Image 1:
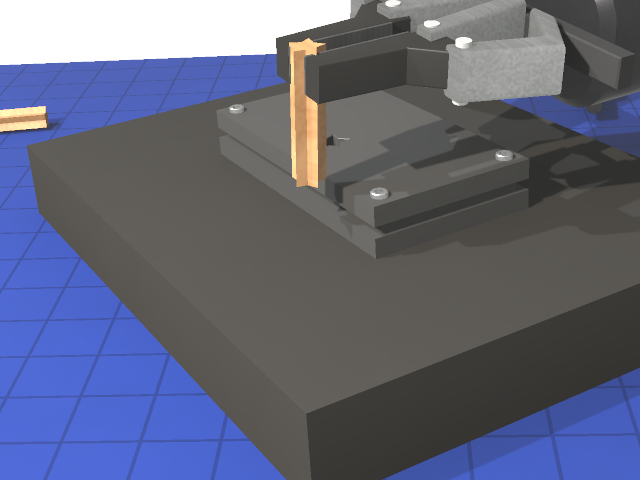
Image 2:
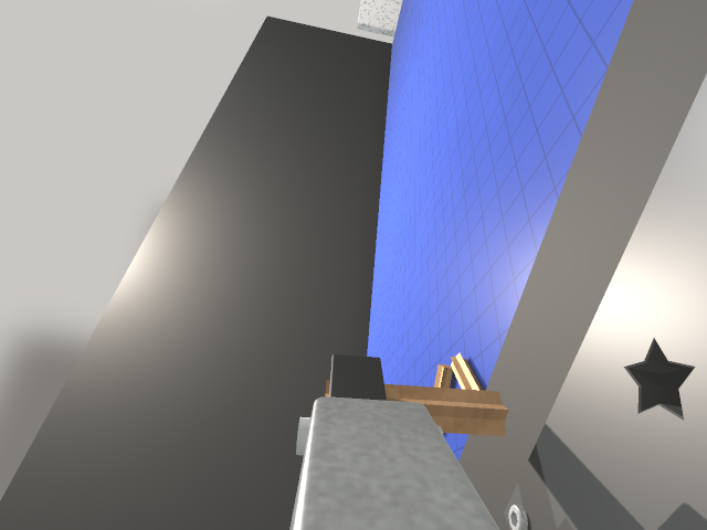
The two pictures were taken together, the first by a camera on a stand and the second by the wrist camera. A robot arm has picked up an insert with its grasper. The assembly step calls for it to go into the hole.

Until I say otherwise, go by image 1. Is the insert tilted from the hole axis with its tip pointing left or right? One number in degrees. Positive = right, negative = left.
-3
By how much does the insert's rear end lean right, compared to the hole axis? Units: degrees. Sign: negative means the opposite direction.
3
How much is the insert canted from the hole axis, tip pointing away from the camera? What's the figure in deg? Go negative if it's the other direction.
5
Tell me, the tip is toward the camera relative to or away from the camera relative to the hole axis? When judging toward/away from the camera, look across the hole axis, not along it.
toward
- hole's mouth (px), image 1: x=331, y=141
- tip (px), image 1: x=308, y=180
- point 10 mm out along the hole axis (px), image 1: x=329, y=112
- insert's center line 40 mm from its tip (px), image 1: x=306, y=53
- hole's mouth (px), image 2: x=657, y=380
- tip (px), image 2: x=499, y=414
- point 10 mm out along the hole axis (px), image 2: x=594, y=370
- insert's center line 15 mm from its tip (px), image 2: x=438, y=411
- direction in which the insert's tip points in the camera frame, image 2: [1.00, 0.08, 0.04]
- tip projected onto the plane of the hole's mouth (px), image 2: x=515, y=417
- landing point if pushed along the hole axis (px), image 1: x=309, y=192
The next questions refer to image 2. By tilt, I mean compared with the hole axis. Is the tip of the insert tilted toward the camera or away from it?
toward
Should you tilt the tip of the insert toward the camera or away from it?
away
